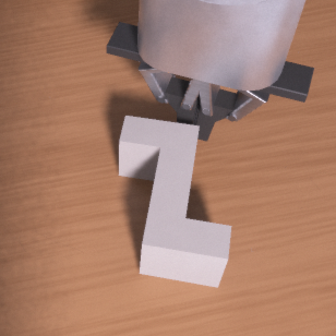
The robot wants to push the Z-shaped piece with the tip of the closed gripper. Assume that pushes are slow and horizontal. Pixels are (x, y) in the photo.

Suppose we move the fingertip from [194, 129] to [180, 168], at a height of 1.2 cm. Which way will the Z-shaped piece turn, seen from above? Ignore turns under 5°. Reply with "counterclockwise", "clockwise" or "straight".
straight
